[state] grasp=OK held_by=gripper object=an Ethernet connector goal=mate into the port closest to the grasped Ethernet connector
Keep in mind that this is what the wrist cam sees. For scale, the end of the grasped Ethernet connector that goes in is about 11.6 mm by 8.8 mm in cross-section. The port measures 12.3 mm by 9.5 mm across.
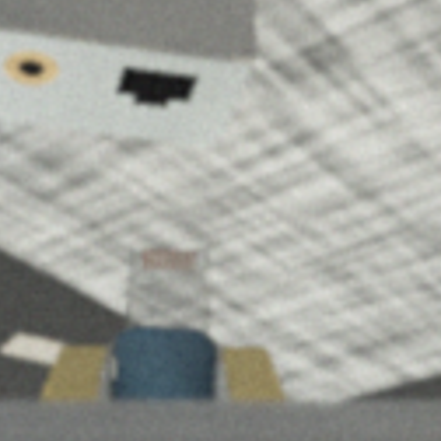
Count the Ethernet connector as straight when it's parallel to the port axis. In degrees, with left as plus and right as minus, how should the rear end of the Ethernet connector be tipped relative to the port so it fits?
-2°
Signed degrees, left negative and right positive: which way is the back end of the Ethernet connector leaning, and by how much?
-2°
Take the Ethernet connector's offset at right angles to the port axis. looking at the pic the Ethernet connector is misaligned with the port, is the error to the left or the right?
to the right
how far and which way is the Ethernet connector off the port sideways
2 mm right
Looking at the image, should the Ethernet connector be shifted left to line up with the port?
Yes
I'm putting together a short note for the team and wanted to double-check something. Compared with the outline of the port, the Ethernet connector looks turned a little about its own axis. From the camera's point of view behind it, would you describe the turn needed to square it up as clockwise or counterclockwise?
Clockwise
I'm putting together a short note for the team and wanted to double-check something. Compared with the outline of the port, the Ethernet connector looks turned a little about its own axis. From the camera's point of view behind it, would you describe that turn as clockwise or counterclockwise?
Counterclockwise
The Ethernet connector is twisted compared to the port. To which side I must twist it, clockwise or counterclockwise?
Clockwise
